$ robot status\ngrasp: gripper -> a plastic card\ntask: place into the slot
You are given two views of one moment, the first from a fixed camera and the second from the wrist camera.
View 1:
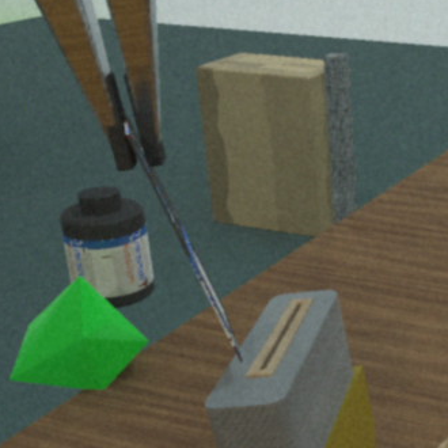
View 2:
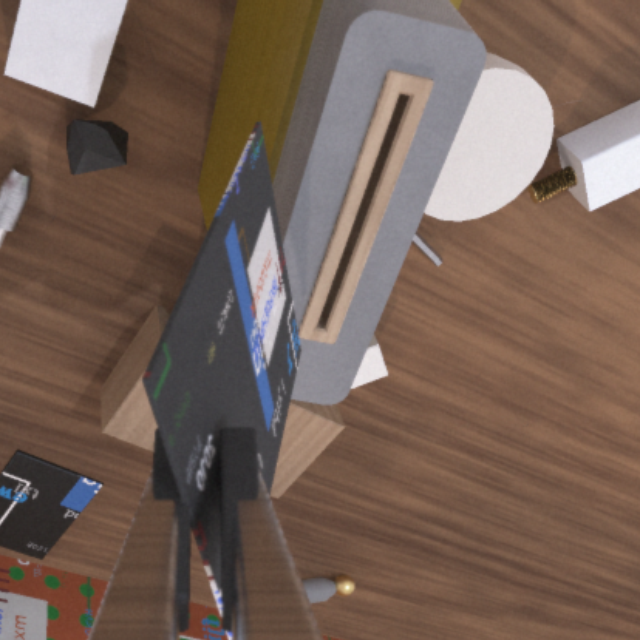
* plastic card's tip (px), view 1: [232, 335]
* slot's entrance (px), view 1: [281, 333]
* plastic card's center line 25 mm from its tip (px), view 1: [203, 276]
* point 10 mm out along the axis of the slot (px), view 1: [275, 309]
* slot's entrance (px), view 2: [358, 224]
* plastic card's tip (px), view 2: [281, 246]
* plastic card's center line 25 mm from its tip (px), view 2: [263, 307]
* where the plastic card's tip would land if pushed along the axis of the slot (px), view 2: [280, 237]
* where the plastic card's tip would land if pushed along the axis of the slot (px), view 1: [235, 345]
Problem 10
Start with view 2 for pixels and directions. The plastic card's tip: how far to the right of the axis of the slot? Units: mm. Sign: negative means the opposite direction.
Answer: -17.1
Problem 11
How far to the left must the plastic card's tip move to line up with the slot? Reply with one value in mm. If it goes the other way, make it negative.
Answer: -17.1
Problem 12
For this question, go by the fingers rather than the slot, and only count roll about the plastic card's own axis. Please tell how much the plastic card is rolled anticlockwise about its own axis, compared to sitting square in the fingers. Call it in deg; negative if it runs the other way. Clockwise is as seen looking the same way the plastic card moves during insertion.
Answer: 13.0
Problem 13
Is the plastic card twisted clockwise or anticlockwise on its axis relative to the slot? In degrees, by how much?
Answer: 24.9 deg anticlockwise
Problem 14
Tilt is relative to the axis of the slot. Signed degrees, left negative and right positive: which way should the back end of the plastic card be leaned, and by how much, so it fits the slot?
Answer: +10.8°
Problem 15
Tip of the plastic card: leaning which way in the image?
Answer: Right
